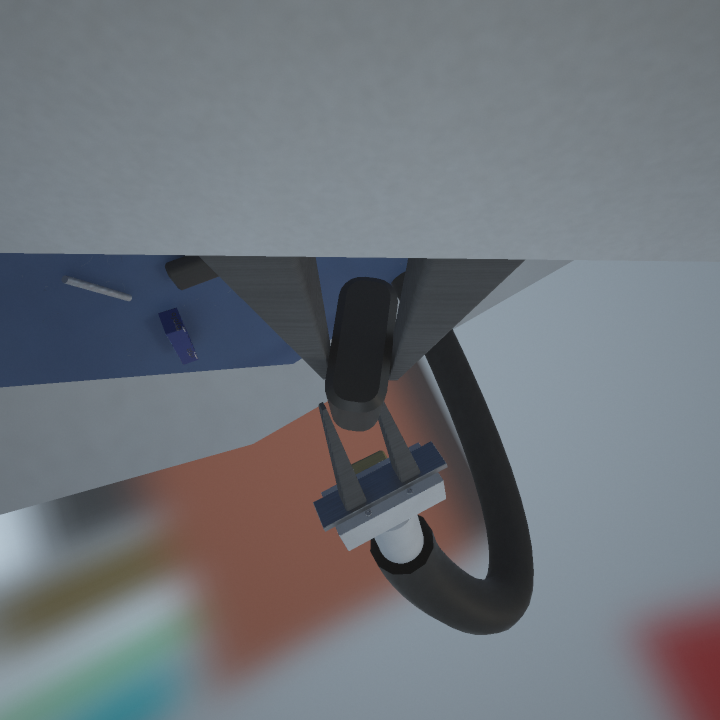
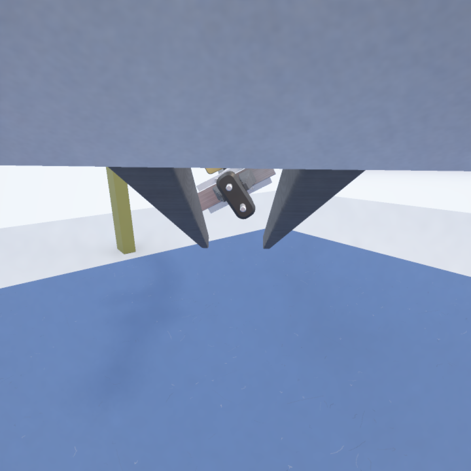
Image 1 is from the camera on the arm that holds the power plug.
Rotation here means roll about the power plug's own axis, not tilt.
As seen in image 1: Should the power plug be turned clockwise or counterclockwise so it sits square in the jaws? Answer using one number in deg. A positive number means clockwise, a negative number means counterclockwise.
-7

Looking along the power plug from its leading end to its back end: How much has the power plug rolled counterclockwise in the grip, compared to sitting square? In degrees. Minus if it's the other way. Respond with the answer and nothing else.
+7

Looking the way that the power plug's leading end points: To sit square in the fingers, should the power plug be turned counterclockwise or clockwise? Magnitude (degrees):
Counterclockwise, 7°
